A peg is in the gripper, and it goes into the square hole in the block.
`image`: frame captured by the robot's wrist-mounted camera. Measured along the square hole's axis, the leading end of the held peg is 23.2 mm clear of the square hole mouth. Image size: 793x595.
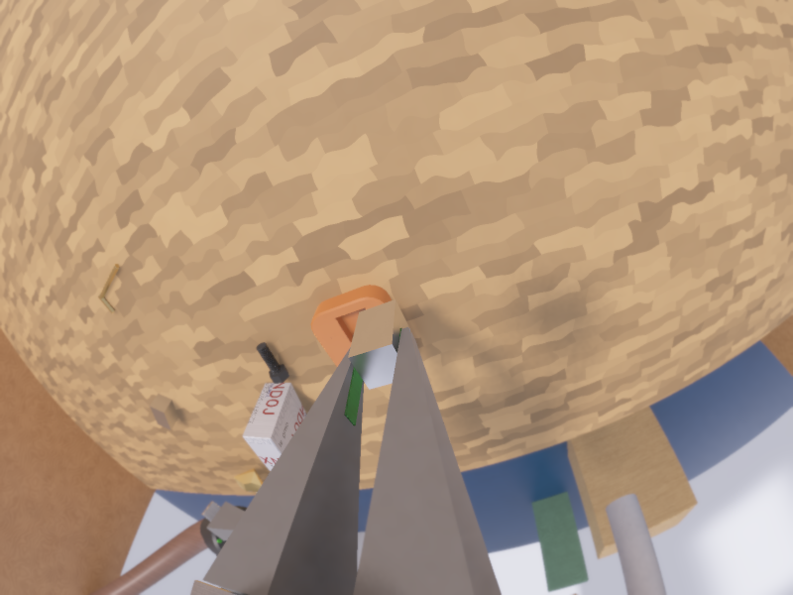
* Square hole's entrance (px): (357, 326)
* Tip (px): (385, 321)
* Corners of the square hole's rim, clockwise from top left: (335, 318), (364, 308), (379, 333), (350, 342)
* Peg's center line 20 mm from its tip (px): (382, 349)
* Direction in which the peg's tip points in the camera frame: [0.04, -0.50, 0.87]
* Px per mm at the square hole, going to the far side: 1.4
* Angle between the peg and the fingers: 2°
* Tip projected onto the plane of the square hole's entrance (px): (388, 295)
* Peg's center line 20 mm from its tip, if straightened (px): (382, 350)
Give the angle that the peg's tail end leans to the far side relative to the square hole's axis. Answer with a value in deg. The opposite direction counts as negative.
-1
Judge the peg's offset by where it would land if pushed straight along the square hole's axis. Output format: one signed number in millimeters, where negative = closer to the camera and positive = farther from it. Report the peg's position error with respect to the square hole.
-23.3
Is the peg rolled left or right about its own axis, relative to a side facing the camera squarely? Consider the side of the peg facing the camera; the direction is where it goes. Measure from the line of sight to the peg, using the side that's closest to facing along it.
Left
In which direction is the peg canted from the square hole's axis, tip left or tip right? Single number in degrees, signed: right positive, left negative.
0
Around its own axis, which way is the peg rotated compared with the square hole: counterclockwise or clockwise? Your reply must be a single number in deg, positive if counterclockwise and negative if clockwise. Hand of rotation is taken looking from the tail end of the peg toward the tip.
0
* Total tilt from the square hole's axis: 2°
